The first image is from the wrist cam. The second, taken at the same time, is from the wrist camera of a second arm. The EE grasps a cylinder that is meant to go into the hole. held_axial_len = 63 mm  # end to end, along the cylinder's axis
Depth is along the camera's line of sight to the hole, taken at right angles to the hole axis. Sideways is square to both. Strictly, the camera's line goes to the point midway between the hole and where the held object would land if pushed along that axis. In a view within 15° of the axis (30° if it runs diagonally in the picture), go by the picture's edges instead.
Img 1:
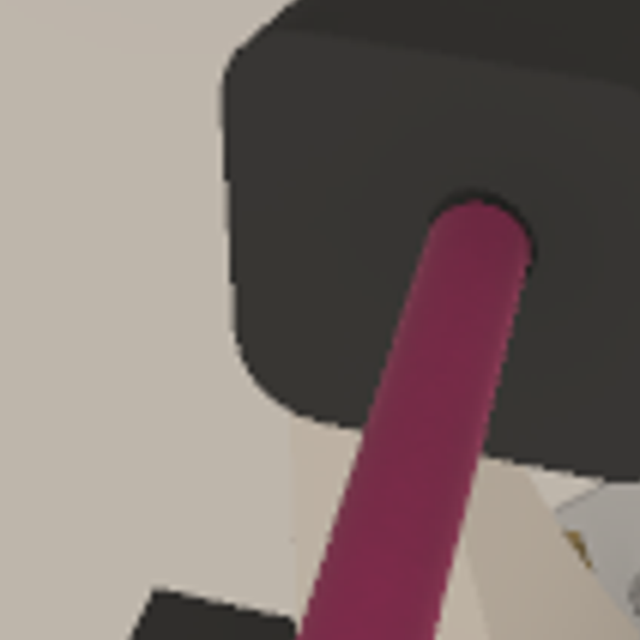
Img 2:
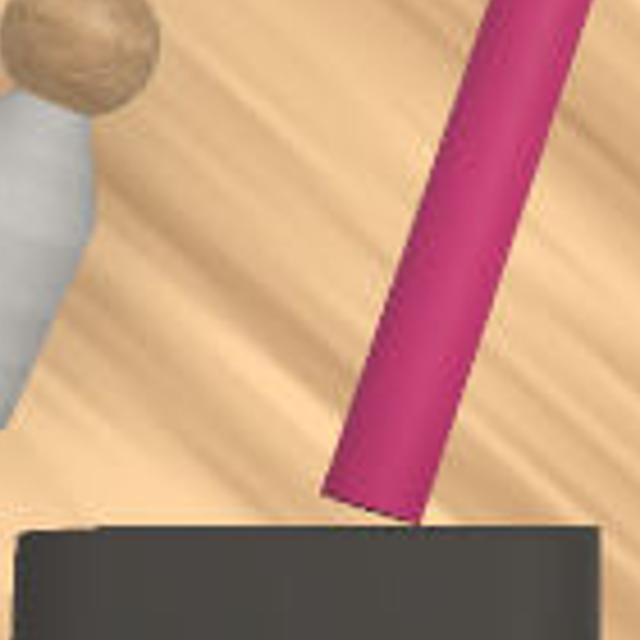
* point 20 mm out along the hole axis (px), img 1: (323, 428)
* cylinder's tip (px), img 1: (477, 250)
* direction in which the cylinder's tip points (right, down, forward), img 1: [0.00, -0.29, 0.96]
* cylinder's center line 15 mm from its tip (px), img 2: (455, 255)
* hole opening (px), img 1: (481, 241)
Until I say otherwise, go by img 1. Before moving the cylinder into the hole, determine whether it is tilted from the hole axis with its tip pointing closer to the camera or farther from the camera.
farther
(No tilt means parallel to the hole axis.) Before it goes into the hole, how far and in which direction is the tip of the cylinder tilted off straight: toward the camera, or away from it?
14° away from the camera
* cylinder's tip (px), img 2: (370, 509)
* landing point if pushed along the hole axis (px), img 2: (369, 528)
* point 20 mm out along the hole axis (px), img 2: (376, 171)
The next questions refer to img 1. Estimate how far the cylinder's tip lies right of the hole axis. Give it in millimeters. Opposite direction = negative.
0.1
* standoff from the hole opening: 1.0 mm
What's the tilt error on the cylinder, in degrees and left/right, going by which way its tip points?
11° left
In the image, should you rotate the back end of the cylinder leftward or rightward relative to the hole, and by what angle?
Leftward, 11°
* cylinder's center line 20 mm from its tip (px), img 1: (428, 422)
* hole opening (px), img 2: (366, 528)
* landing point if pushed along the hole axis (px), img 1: (484, 241)
